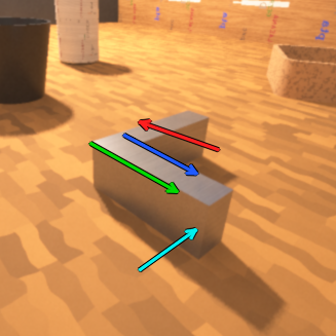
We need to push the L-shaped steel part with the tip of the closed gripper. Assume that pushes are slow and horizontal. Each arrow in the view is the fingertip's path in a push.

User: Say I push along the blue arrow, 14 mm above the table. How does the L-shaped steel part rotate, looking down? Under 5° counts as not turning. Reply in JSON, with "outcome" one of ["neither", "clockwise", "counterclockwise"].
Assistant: {"outcome": "clockwise"}
